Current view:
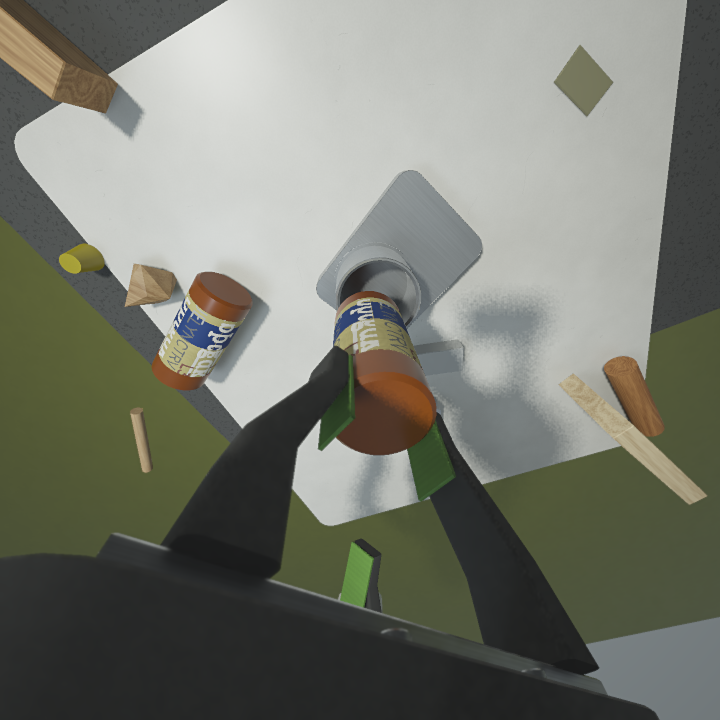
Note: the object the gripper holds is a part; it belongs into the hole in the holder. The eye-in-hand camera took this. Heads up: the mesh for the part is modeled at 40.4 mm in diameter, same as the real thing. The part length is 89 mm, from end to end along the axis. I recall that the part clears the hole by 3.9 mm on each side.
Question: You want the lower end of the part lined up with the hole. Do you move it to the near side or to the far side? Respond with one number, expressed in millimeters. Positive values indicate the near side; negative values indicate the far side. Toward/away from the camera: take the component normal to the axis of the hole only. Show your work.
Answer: Leading end at [367, 321], hole at [378, 302]
Gap along the axis ≈ 10.5 mm
Pushed straight in, it lands at [366, 315]
Its miss has a component of 10.4 px to the far side
Scale that way ≈ 1.47 px/mm
Offset = 10.4 / 1.47 = 7.1 mm
=> 7.1
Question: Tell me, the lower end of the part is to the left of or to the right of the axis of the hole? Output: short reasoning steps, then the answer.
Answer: Leading end at [367, 321], hole at [378, 302]
Gap along the axis ≈ 10.5 mm
Pushed straight in, it lands at [366, 315]
Its miss has a component of 14.0 px left
Scale that way ≈ 1.58 px/mm
Offset = 14.0 / 1.58 = 8.9 mm
=> left
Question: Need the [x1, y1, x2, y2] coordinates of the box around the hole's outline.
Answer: [340, 262, 416, 336]
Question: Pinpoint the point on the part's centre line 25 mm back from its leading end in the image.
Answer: [370, 340]
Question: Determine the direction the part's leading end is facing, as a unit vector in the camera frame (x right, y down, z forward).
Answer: [-0.04, -0.52, 0.86]
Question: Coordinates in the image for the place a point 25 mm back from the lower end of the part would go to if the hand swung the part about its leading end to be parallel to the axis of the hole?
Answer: [370, 340]
